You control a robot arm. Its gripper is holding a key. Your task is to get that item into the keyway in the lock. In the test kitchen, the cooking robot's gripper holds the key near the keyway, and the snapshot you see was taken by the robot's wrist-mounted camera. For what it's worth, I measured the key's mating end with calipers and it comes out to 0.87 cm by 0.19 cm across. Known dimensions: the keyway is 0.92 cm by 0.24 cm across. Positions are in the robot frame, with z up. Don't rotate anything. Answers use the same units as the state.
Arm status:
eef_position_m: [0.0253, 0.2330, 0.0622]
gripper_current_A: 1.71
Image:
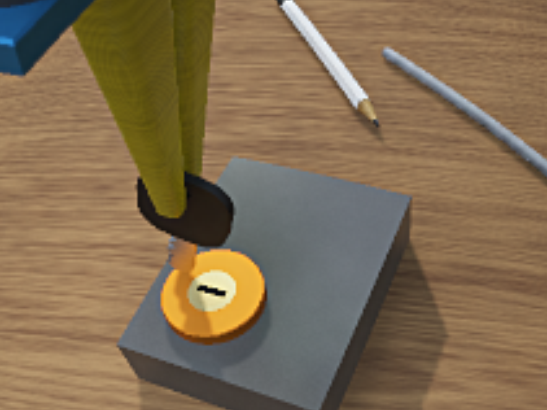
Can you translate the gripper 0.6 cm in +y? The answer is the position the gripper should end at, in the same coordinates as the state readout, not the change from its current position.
[0.0253, 0.2390, 0.0622]
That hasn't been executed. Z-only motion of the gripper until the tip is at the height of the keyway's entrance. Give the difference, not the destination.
[0.0000, 0.0000, -0.0006]
